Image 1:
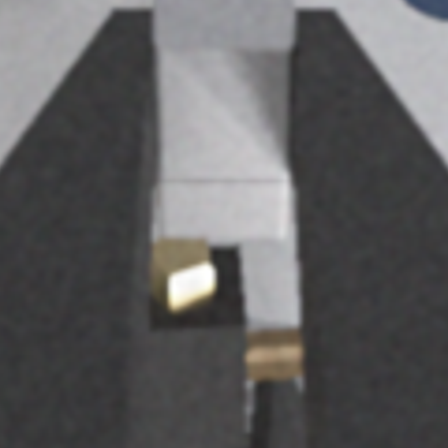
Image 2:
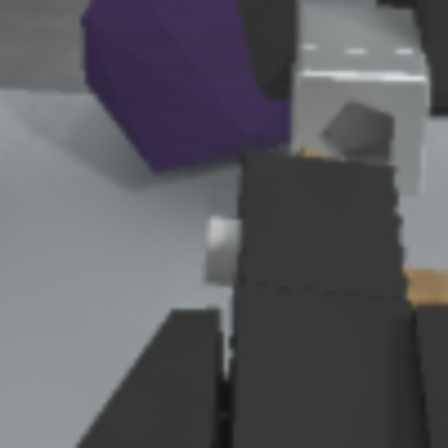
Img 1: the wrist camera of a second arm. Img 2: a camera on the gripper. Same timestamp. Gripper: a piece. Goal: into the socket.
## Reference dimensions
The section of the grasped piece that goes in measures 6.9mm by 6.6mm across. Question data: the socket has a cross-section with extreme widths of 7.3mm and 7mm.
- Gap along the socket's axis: 9.0 mm
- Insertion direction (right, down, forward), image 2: [-0.03, -0.45, 0.89]
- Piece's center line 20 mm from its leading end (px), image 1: (185, 358)
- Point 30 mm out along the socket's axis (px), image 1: (223, 388)
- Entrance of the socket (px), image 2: (359, 137)
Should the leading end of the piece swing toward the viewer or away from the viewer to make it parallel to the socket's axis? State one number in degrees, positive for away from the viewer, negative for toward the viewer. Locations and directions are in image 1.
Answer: 6
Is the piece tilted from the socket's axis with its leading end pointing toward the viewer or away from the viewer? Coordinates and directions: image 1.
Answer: Toward
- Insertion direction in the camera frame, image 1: [0.00, -0.74, -0.67]
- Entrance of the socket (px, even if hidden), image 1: (223, 194)
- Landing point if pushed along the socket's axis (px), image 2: (311, 146)
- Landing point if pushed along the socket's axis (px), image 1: (178, 187)
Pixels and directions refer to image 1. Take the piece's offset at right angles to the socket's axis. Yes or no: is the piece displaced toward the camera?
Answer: No
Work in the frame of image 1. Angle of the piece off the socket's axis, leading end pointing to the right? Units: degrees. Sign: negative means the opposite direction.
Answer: -1
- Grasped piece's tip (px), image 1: (179, 249)
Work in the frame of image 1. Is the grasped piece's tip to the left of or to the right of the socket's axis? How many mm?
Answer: 4.5 mm left
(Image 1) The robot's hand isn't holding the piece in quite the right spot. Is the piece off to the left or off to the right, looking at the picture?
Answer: It's off to the left.
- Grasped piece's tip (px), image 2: (311, 179)
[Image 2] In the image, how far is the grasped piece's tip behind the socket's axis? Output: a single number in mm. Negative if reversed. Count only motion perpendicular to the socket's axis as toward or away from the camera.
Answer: 0.6
